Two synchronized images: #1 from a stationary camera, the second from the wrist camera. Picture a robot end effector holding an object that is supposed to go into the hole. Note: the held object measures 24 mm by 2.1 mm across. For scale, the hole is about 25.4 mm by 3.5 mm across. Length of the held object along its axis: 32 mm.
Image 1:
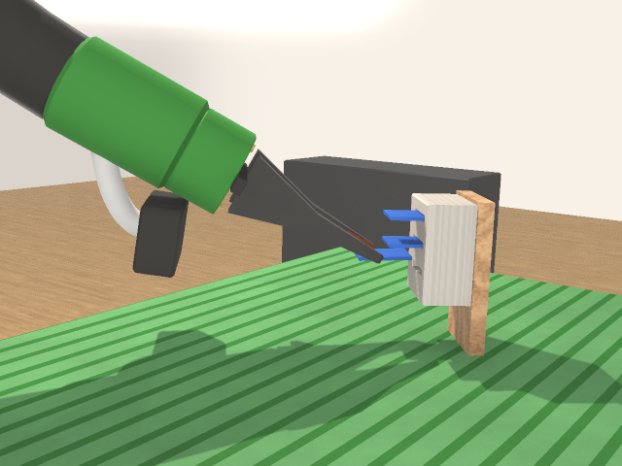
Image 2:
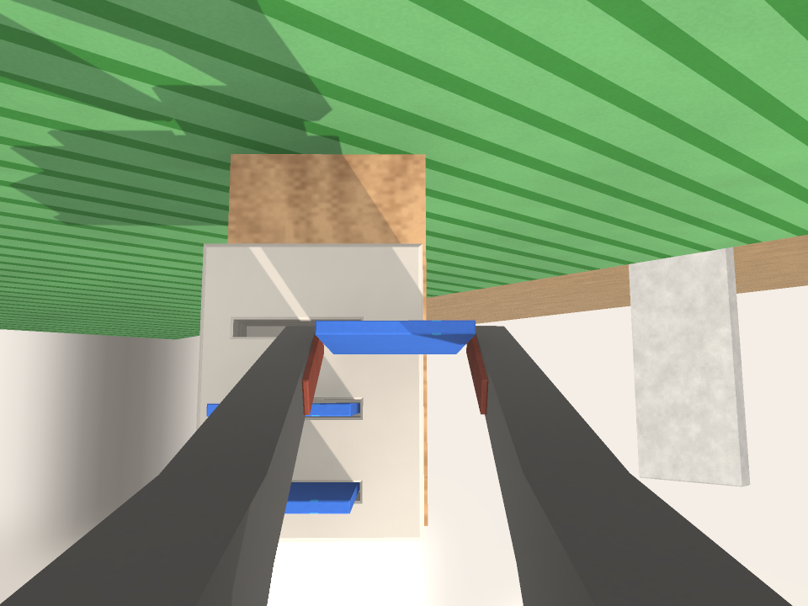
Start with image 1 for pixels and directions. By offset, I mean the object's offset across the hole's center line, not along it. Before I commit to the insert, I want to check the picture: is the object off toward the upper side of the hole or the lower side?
It's off toward the upper side in the picture.
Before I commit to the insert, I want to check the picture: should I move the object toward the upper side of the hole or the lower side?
Move it toward the lower side in the picture.
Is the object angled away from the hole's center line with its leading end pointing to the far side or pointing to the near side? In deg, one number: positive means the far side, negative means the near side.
-0.5
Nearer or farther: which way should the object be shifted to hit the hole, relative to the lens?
Nearer
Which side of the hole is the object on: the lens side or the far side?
the far side
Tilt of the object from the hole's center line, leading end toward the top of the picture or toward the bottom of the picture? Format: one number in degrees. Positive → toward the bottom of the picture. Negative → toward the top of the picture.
-1.4
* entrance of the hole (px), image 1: (416, 268)
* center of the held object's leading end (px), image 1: (408, 253)
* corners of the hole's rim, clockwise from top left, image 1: (412, 260), (421, 270), (421, 276), (412, 266)
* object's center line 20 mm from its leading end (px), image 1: (375, 254)
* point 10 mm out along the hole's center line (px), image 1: (399, 268)
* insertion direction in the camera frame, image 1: [1.00, 0.01, 0.09]
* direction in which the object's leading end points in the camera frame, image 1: [1.00, -0.01, 0.08]
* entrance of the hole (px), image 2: (296, 328)
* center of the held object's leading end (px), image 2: (395, 348)
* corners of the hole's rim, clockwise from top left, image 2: (232, 319), (361, 319), (361, 336), (232, 336)
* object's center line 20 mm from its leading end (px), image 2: (395, 336)
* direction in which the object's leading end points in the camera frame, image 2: [-0.01, 0.17, 0.99]
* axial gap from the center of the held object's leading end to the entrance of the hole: 1 mm
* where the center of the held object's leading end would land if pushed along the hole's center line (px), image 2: (395, 349)
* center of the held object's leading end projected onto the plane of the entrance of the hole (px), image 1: (410, 253)
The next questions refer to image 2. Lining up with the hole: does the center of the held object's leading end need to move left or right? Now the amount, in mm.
19 mm left
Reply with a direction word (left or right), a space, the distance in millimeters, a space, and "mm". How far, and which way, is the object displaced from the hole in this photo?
right 19 mm
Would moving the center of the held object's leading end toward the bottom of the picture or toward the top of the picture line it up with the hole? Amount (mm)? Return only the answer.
4 mm up
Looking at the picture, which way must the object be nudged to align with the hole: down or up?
Up
